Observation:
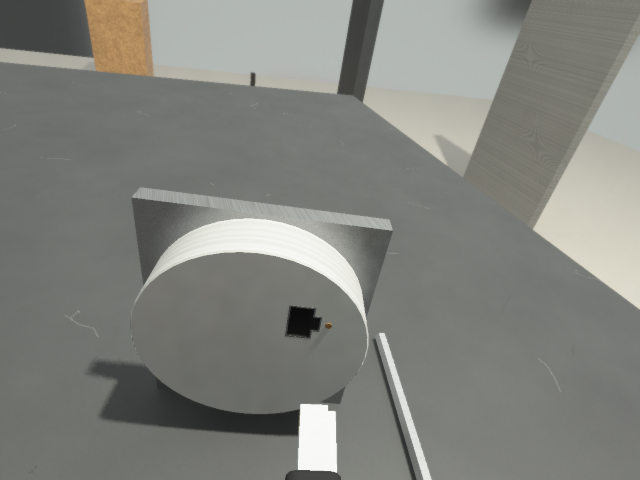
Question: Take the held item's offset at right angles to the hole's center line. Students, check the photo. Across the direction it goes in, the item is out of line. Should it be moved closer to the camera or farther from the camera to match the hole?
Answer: Closer
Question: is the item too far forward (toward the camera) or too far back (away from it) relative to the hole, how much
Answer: too far back, 6.8 mm
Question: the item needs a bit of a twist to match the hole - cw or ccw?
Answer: cw
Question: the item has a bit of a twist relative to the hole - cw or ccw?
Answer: ccw
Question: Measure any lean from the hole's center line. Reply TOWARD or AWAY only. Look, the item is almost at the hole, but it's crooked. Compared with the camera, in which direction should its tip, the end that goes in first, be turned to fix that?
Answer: AWAY
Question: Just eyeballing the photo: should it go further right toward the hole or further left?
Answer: It should go further left.
